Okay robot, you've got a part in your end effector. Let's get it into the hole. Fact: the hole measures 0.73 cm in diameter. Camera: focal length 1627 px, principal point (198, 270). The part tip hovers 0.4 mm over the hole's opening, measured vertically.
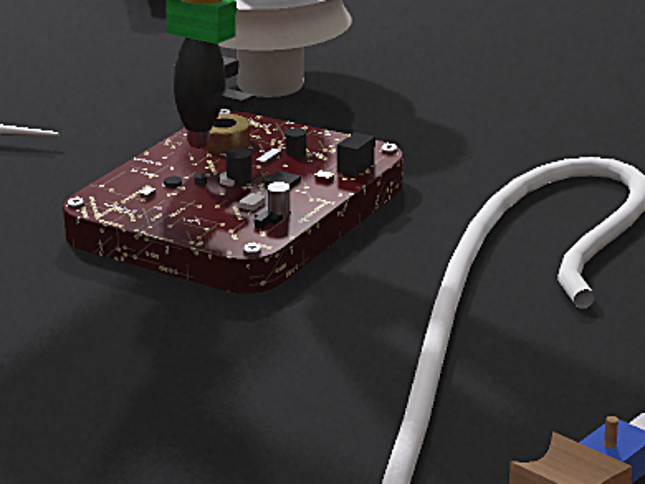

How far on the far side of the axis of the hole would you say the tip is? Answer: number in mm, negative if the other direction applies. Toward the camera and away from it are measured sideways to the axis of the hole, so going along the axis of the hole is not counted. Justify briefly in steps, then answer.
Tip at (198, 145), hole at (223, 123)
Gap along the axis ≈ 0.4 mm
Pushed straight in, it lands at (198, 146)
Its miss has a component of 22.4 px closer to the camera
Scale that way ≈ 1.37 px/mm
Offset = 22.4 / 1.37 = 16.4 mm
Final answer: -16.4

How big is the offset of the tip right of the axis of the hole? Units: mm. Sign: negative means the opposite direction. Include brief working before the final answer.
Tip at (198, 145), hole at (223, 123)
Gap along the axis ≈ 0.4 mm
Pushed straight in, it lands at (198, 146)
Its miss has a component of 26.7 px left
Scale that way ≈ 3.53 px/mm
Offset = 26.7 / 3.53 = 7.6 mm
Final answer: -7.6

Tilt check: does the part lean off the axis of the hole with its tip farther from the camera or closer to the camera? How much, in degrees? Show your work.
Tip at (198, 145)
30 mm back along its center line: (200, 41)
If it were straight, that would be at (193, 43)
The difference has a component of 2.4 px farther from the camera
At about 1.25 px/mm, that's 2.4 / 1.25 = 1.9 mm
Its top leans asin(1.9 / 30) = 4° that way, so its tip points closer to the camera
Final answer: 4° closer

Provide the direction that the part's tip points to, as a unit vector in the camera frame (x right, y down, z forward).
[-0.02, 0.91, 0.41]
